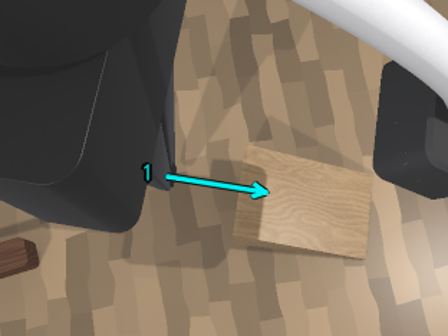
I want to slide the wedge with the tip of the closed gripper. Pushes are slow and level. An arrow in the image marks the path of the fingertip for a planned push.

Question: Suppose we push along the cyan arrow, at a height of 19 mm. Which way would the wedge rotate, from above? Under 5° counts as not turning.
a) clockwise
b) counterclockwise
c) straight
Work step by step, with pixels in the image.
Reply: The push goes from (167, 176) to (265, 192).
In the image, it goes mostly right.
The center of mass is at (287, 203). Projected to the push's height, it's at (289, 199).
The push's line passes through the center of mass.
Pushing right, through the center of mass, slides it with almost no turn.
Answer: c
